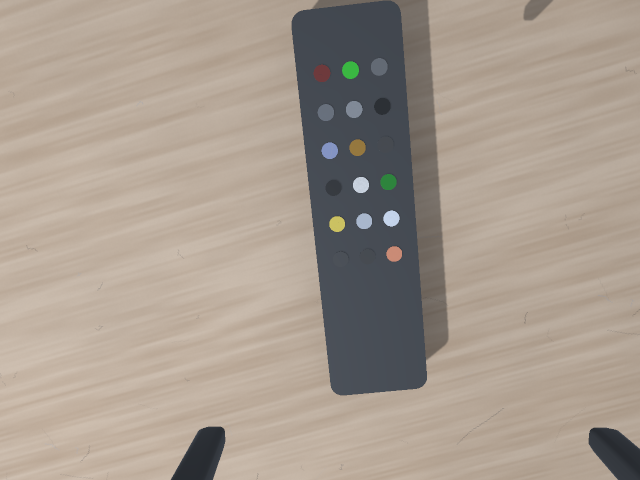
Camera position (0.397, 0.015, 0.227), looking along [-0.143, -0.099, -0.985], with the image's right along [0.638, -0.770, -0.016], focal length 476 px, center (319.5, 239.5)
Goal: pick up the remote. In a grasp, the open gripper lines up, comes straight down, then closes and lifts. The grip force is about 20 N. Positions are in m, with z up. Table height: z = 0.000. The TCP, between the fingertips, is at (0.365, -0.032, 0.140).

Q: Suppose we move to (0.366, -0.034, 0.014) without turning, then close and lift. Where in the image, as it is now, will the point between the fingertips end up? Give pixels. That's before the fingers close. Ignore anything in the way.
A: (365, 279)

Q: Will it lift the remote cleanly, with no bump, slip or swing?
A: Yes

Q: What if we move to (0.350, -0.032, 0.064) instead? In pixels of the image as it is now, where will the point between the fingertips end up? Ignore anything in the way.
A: (343, 343)

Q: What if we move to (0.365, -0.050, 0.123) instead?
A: (451, 440)
